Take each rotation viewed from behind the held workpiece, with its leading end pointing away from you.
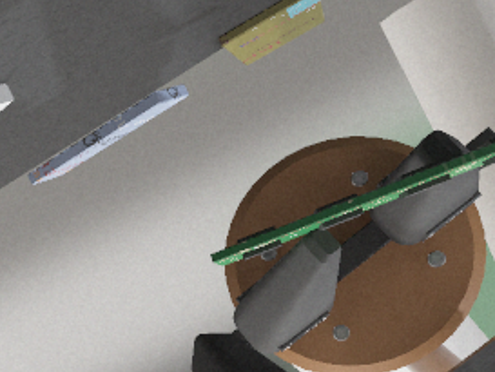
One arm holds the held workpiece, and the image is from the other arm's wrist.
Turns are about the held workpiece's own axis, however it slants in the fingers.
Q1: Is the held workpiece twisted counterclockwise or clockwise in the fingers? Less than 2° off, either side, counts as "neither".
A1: counterclockwise
